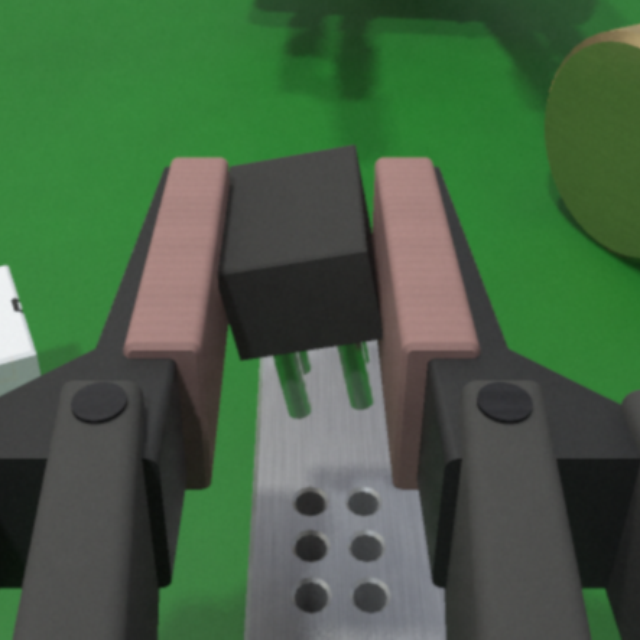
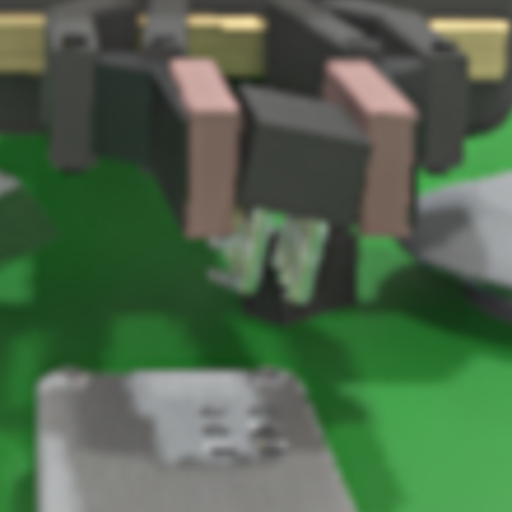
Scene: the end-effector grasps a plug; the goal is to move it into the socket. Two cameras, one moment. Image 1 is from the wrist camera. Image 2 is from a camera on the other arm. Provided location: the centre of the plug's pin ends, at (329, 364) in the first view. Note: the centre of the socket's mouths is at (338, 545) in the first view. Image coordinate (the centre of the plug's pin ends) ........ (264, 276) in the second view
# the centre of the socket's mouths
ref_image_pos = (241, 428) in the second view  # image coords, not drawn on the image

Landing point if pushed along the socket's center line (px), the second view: (257, 447)
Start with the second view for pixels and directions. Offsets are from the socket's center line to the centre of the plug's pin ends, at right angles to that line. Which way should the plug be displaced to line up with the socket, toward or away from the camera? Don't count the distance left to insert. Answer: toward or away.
away
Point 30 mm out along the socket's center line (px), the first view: (343, 390)
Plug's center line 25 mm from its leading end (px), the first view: (292, 209)
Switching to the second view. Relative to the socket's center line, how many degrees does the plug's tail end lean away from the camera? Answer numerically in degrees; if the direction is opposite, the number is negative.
1
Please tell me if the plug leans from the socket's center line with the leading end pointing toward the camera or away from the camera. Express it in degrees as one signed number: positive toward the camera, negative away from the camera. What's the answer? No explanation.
1
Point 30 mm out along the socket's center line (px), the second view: (248, 246)
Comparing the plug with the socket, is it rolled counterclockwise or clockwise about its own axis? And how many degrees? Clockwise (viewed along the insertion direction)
0 degrees
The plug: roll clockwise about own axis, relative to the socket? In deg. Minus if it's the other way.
0
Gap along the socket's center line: 2.8 cm
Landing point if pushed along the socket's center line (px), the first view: (326, 502)
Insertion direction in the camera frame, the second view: [-0.03, 0.98, 0.21]
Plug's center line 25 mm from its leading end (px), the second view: (302, 118)
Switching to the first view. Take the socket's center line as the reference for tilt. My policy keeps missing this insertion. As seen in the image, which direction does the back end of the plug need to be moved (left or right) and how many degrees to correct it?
Right, 11 degrees
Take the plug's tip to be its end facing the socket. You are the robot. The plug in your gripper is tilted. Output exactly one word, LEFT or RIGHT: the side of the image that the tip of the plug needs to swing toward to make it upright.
LEFT
